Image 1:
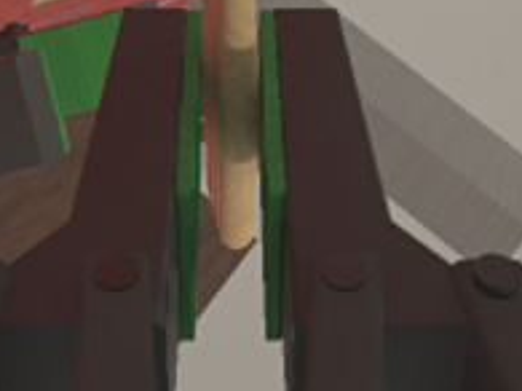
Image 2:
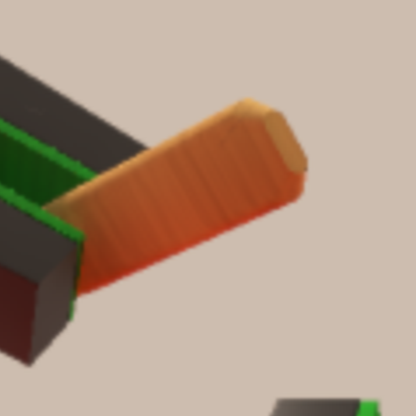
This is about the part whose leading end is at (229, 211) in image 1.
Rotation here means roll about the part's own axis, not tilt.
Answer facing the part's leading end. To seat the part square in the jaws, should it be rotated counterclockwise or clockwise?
counterclockwise

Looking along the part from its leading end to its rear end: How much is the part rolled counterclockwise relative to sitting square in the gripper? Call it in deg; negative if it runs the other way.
-15

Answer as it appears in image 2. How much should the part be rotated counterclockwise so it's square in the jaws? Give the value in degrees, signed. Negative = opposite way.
15

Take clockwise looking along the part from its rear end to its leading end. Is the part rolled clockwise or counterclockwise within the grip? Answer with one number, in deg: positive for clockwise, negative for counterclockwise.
-15

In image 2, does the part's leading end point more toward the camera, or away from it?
toward
